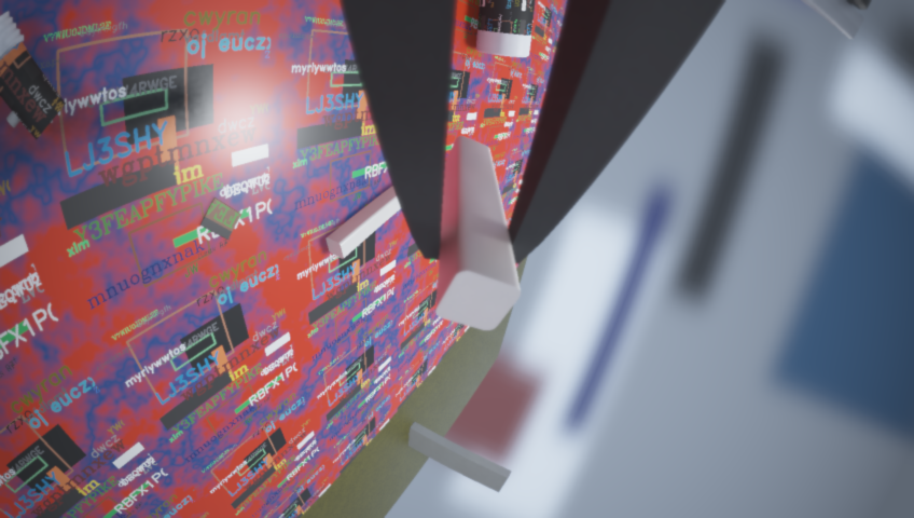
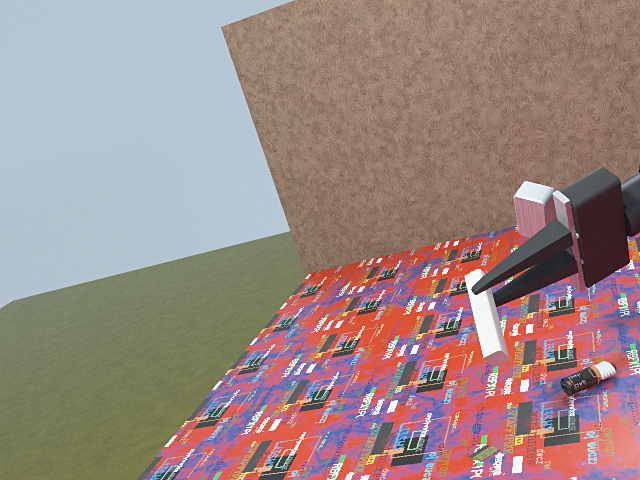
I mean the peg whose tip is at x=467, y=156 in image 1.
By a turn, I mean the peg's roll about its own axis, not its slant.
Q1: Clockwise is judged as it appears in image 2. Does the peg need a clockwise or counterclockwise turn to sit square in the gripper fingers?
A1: clockwise
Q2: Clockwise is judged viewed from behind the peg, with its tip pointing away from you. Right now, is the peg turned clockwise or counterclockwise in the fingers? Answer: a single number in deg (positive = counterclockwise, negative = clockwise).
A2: -20
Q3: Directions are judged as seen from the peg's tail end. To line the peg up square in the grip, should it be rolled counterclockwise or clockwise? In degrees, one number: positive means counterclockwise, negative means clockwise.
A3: 20
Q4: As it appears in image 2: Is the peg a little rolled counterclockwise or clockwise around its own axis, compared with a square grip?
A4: counterclockwise
